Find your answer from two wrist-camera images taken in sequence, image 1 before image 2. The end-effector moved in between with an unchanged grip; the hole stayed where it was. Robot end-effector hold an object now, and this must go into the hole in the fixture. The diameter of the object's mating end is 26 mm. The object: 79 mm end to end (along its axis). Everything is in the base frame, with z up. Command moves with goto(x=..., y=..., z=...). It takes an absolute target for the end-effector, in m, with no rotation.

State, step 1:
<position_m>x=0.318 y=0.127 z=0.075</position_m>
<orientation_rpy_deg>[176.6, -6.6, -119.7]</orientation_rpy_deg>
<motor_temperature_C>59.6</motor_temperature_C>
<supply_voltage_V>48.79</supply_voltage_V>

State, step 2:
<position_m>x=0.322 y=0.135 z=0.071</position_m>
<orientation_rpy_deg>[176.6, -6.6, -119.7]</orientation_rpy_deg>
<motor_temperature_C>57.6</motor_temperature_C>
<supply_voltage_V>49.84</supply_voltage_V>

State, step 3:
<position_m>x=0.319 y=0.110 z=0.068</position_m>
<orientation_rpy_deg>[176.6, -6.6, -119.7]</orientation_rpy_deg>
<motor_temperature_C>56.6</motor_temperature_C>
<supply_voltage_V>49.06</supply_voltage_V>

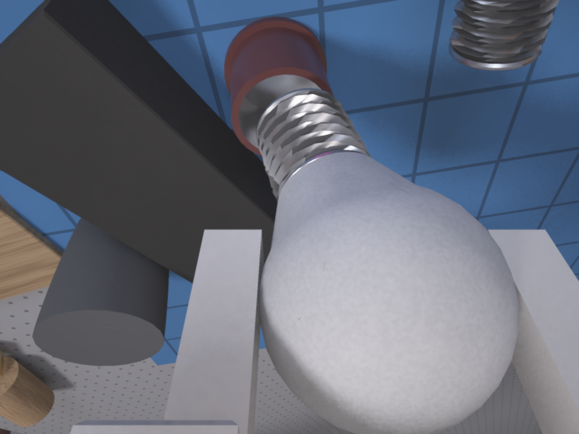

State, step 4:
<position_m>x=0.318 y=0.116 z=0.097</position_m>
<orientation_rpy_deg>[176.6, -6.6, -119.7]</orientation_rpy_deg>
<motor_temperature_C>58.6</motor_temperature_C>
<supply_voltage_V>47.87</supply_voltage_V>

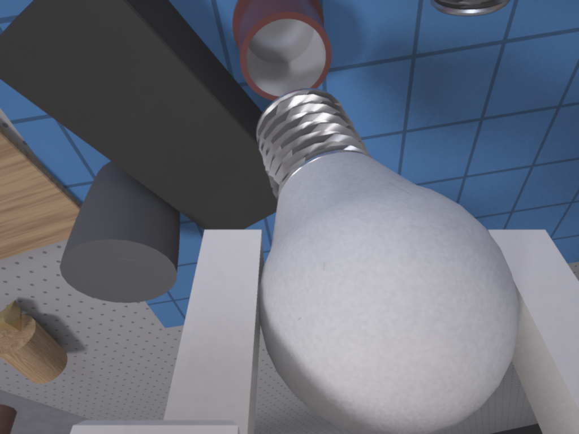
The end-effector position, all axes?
x=0.318 y=0.116 z=0.097
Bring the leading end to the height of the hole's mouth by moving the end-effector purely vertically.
goto(x=0.318, y=0.116, z=0.058)
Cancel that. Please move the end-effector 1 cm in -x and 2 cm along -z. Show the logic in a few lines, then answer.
Now at x=0.318 y=0.116 z=0.097
Move by x=-0.010 y=0.000 z=-0.020
x: 0.318 - 0.010 = 0.308
y: 0.116 + 0.000 = 0.116
z: 0.097 - 0.020 = 0.077
Answer: goto(x=0.308, y=0.116, z=0.077)
